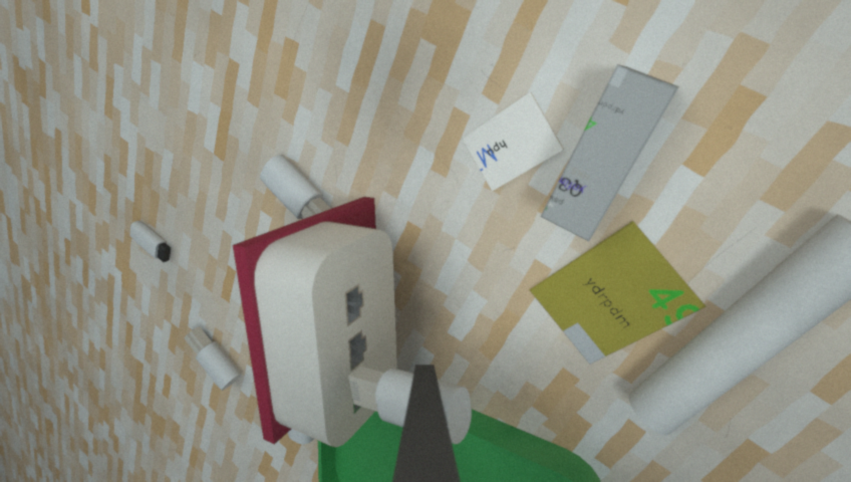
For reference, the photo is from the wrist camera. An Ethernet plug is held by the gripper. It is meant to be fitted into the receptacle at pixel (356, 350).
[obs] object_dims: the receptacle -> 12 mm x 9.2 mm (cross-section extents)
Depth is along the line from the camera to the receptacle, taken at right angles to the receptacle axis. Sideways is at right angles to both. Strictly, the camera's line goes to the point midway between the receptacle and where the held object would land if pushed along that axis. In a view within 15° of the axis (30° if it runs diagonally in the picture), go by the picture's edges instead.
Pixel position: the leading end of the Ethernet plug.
x=356, y=384
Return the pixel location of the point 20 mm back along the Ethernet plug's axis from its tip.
x=400, y=397
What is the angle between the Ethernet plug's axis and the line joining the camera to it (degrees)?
50.2°
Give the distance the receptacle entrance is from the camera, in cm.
17.9 cm
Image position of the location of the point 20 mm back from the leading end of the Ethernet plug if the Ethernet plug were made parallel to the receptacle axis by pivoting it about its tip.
x=404, y=401
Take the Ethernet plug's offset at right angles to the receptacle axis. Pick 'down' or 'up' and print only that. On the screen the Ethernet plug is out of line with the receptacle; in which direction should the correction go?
up
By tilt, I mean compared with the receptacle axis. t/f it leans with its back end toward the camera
true
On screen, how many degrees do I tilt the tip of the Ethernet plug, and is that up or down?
2.4°, up
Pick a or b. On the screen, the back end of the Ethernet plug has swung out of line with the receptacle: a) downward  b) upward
b
